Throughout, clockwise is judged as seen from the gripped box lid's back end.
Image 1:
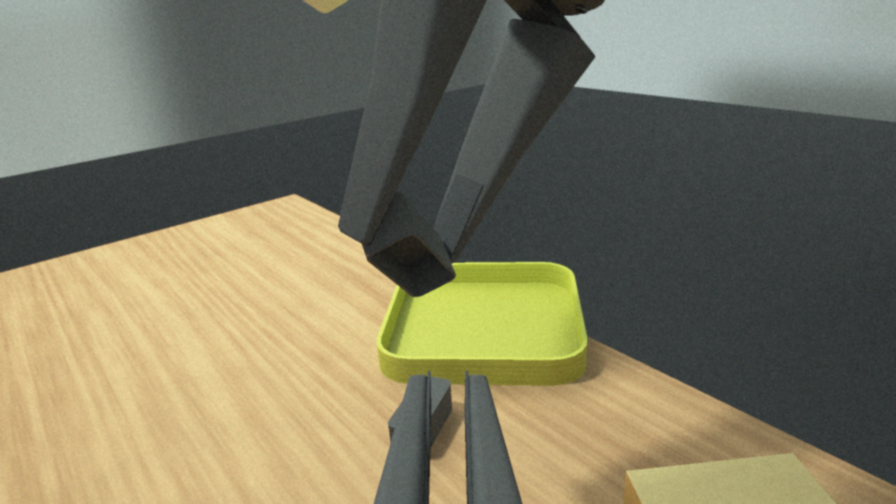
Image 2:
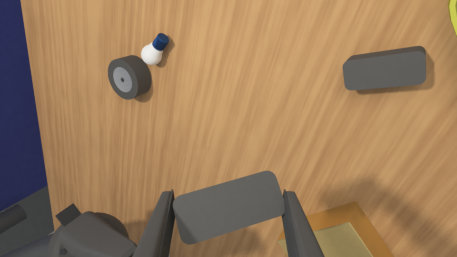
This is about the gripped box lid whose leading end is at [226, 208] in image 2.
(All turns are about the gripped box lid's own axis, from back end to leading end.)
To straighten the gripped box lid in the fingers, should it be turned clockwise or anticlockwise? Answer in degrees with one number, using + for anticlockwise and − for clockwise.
-16.8
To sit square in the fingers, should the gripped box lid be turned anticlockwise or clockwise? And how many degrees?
clockwise, 16.8°
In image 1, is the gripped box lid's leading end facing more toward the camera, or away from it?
toward
